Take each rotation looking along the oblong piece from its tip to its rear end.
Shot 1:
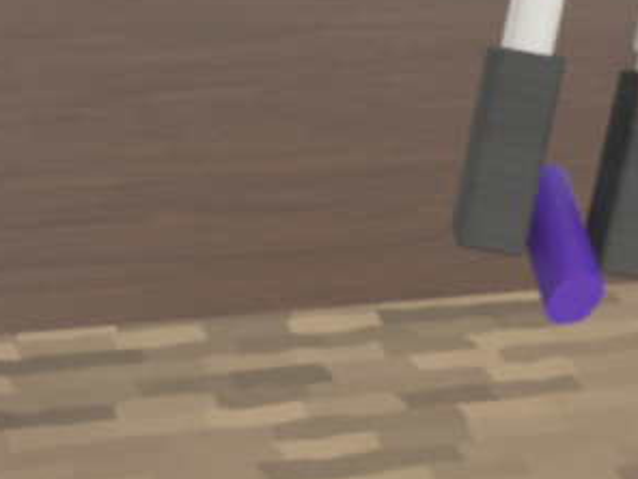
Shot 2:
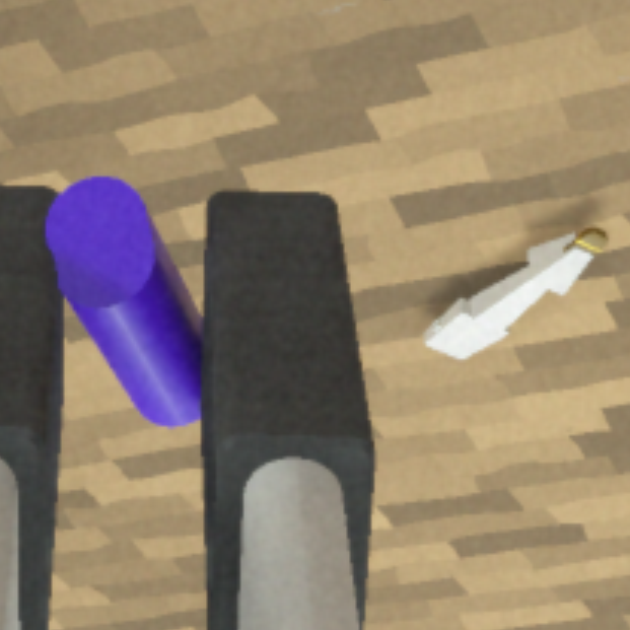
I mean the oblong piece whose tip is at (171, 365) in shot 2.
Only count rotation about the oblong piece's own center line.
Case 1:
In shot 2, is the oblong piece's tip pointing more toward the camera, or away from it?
Away
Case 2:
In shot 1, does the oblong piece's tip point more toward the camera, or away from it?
Toward
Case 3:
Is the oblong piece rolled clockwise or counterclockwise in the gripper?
Clockwise
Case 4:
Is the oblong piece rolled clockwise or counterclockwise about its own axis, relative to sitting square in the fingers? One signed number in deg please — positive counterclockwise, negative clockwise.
-12.5
